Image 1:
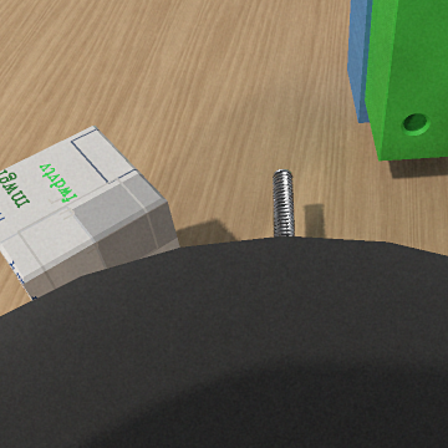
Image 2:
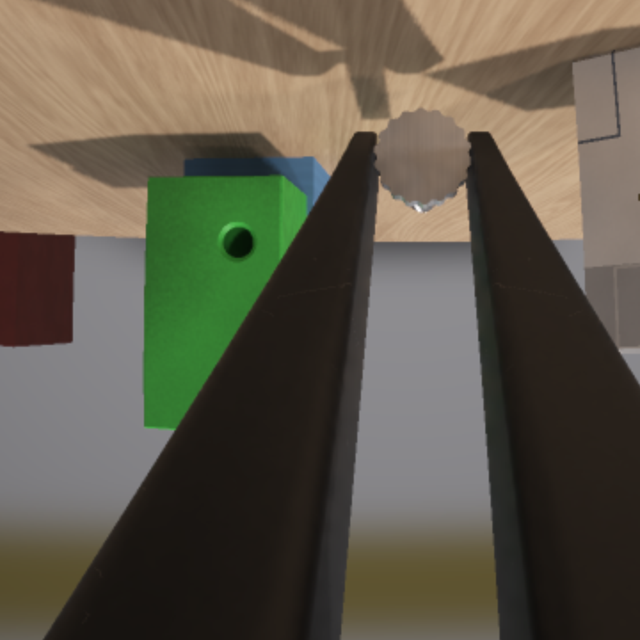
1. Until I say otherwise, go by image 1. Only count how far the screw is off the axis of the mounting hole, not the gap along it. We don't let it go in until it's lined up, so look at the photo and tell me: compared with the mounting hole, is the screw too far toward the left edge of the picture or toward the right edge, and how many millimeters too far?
Toward the left edge, 41 mm
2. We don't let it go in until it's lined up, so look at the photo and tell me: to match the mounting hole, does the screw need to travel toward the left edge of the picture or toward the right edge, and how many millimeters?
Toward the right edge, 41 mm
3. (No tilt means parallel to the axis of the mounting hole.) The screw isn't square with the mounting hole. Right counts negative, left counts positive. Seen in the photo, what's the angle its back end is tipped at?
2°
